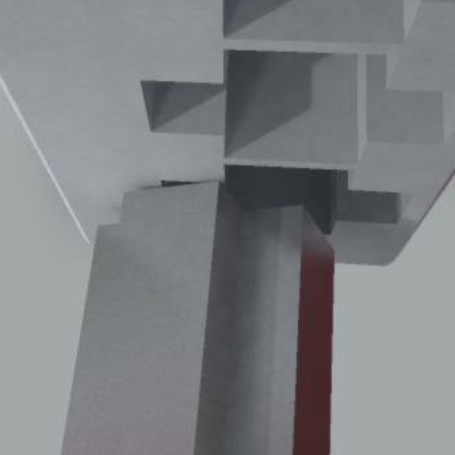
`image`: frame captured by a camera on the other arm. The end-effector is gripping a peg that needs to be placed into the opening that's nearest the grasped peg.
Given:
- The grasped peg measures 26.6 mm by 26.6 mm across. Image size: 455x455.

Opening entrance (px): (282, 202)
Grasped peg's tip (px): (214, 237)
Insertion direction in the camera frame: [0.09, -0.93, 0.36]
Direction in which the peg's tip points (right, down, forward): [0.14, -0.83, 0.54]
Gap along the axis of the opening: 4 mm
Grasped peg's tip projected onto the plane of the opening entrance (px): (215, 210)

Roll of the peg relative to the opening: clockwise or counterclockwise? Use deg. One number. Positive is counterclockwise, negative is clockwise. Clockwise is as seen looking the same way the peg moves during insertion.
22

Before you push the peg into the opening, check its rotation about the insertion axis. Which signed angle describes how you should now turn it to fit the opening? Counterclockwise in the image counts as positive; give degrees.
-22°

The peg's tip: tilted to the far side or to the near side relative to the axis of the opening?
Far side

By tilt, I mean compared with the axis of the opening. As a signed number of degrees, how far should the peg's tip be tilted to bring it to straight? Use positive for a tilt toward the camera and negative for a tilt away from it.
+12°

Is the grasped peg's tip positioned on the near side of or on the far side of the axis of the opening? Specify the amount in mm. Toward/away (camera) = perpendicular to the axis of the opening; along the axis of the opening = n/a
Far side, 5 mm

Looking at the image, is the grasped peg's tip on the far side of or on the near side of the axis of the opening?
Far side

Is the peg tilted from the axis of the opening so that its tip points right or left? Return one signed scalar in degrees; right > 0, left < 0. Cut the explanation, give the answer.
2

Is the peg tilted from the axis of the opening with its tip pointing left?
No

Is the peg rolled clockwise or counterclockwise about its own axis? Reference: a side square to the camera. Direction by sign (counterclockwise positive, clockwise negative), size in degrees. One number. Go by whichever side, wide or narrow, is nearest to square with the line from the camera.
25
